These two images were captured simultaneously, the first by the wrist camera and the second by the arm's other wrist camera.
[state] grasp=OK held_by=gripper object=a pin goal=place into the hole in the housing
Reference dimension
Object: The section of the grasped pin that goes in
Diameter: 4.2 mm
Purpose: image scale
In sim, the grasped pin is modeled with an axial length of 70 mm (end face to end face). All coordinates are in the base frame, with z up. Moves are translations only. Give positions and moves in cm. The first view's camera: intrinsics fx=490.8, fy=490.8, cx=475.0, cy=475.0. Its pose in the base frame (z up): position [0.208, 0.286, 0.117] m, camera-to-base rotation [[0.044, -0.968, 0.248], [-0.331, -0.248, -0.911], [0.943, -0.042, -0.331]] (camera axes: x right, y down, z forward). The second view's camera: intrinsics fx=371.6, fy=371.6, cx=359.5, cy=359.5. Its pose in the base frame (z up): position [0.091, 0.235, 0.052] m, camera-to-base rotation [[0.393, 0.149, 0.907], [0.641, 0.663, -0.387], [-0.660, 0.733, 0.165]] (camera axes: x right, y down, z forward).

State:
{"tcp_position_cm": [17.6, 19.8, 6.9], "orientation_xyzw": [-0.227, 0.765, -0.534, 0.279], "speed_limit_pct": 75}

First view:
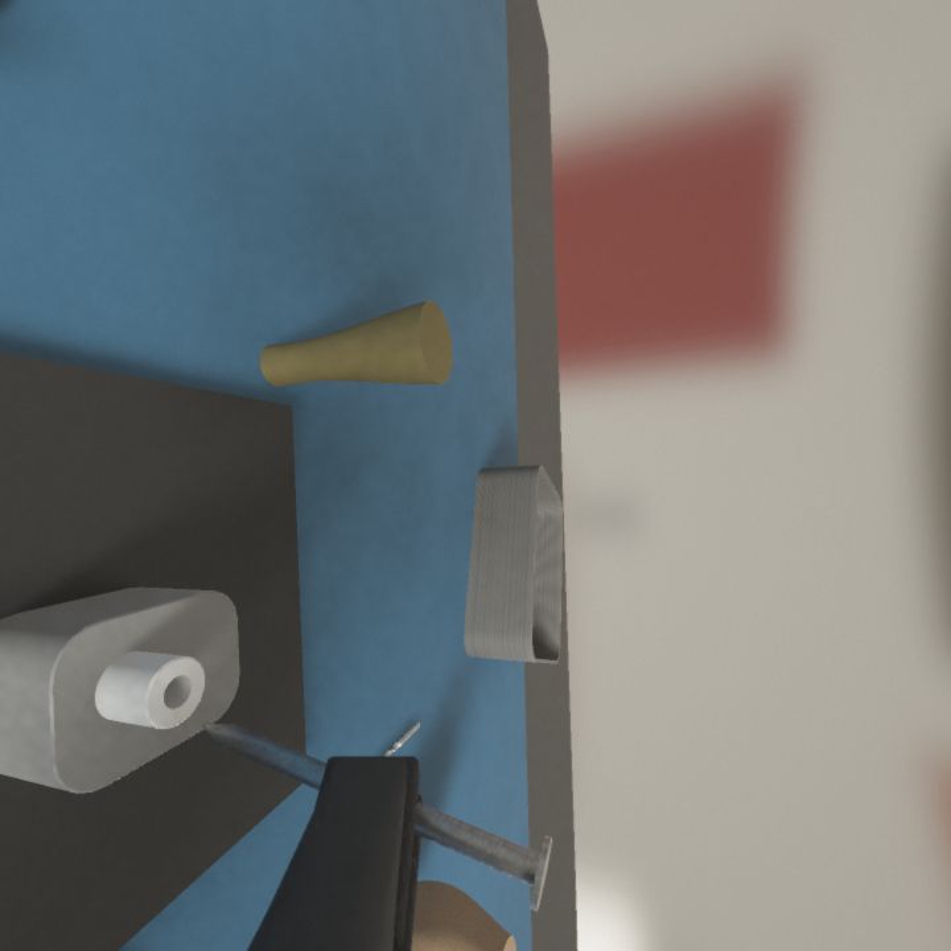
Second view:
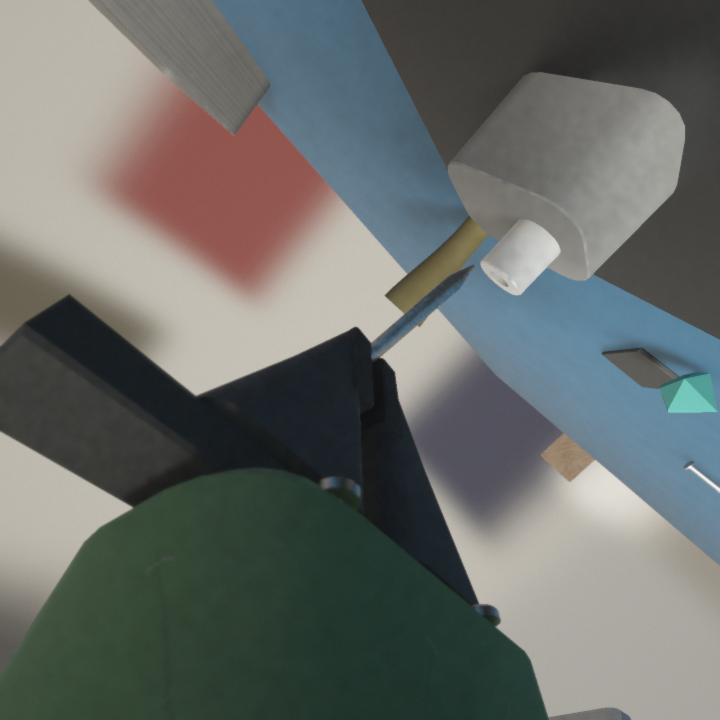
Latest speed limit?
75%
